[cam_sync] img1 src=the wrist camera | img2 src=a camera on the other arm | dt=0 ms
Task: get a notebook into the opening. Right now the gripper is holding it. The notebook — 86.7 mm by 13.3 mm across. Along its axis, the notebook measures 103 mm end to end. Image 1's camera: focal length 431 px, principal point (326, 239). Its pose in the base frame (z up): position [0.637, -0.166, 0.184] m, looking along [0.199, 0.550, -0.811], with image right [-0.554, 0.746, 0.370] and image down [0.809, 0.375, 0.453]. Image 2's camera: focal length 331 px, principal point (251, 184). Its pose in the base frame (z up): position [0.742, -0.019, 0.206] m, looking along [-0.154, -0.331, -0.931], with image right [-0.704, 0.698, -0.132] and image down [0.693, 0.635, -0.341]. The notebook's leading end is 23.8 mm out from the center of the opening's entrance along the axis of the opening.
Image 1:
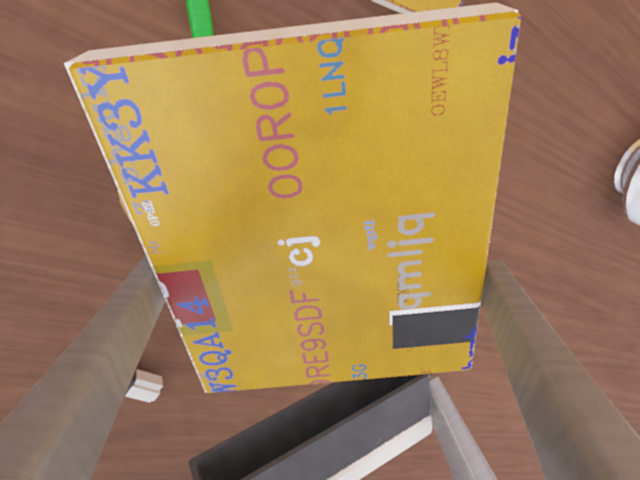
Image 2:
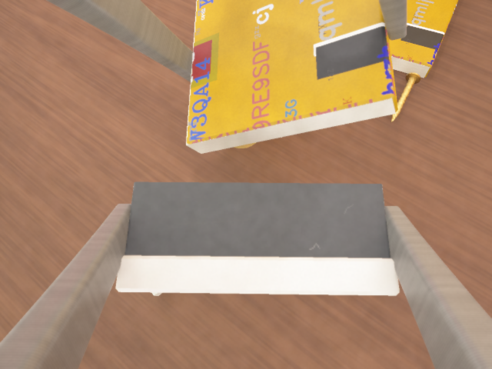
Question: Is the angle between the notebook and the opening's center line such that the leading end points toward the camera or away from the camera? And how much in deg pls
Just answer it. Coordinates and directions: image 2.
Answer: 1.4 degrees away
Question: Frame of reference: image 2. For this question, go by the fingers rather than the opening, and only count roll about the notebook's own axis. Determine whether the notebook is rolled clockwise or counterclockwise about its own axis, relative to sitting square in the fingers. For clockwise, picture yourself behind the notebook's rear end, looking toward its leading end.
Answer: counterclockwise
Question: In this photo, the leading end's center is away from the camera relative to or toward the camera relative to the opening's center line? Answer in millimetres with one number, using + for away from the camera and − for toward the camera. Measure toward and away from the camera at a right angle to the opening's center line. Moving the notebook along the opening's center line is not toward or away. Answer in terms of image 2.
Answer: -3.4
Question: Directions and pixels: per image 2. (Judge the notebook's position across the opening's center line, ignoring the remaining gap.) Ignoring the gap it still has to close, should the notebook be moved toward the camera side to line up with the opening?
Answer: No
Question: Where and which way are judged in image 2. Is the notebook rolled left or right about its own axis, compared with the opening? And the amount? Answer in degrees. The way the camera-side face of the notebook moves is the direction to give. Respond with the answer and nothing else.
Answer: 27.4 degrees left
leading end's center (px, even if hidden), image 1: (336, 366)
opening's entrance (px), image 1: (316, 414)
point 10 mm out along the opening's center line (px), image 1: (312, 397)
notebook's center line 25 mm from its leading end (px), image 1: (329, 313)
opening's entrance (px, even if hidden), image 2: (257, 190)
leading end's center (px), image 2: (280, 130)
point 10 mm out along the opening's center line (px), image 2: (257, 166)
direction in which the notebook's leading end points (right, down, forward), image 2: [-0.01, 0.96, -0.29]
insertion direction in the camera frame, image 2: [-0.01, 0.95, -0.31]
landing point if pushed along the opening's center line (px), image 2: (281, 187)
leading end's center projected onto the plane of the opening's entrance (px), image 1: (343, 409)
